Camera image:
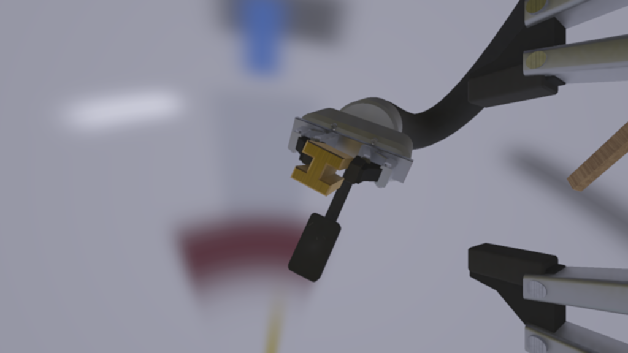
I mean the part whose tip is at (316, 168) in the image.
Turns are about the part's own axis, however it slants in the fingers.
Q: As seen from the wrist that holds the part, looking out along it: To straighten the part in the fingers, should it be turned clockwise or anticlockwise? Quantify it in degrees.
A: 5° clockwise
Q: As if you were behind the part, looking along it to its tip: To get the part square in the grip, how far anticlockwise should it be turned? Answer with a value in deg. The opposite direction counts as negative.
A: -5
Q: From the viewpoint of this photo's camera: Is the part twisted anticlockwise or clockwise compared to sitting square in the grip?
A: Clockwise
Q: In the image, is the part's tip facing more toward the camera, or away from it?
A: Toward
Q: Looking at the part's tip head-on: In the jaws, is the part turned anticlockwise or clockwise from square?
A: Clockwise
